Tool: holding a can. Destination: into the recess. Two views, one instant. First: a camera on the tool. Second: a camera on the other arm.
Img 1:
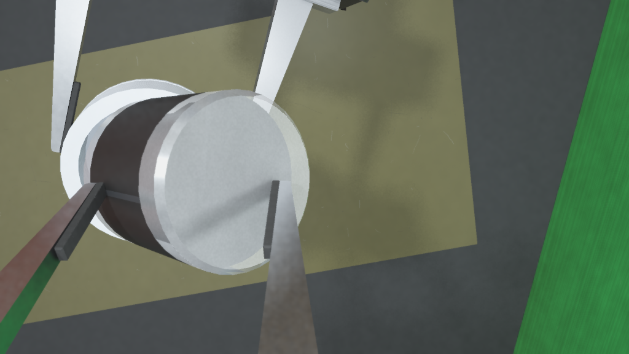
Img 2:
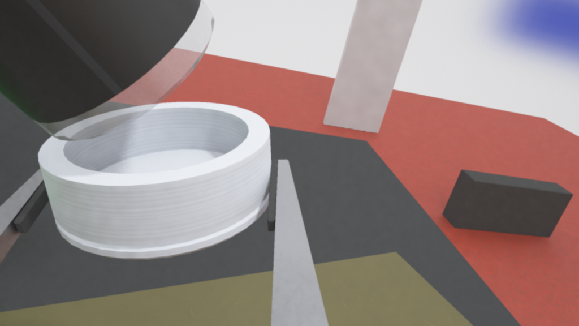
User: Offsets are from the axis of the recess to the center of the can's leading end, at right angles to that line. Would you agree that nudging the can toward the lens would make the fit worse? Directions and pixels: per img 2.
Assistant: Yes

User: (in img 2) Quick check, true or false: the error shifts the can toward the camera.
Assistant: True

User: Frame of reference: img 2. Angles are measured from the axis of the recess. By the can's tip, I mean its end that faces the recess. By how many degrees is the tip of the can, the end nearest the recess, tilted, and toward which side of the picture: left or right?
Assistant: 30° to the right

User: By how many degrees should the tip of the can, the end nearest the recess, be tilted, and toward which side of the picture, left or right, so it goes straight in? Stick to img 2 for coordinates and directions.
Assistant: 30° to the left

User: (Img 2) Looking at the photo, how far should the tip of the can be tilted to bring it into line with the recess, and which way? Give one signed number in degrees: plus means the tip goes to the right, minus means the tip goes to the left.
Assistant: -30°

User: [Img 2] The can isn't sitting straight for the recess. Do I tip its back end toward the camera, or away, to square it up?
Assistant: Away

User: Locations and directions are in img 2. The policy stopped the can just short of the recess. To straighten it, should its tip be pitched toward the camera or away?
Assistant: Its tip should be pitched toward the camera.

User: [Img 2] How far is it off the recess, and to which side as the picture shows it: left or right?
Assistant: 5 mm to the left
